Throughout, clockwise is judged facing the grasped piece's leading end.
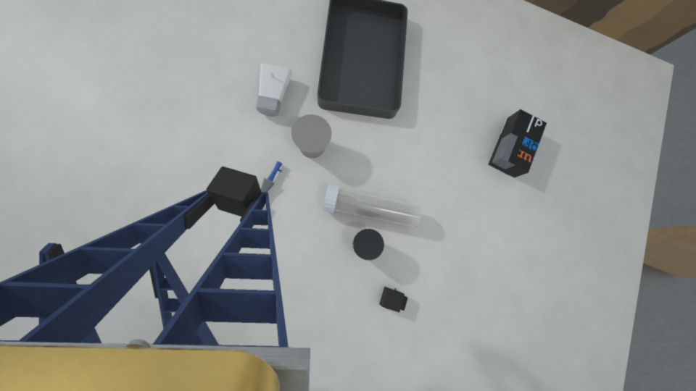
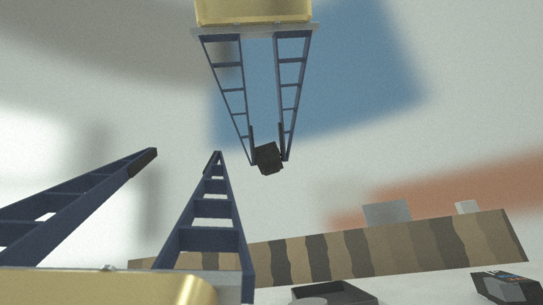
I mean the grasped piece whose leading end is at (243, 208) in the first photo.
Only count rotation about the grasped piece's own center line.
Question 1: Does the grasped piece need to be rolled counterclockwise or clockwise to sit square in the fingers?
Clockwise
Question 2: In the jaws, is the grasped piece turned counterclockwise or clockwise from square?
Counterclockwise
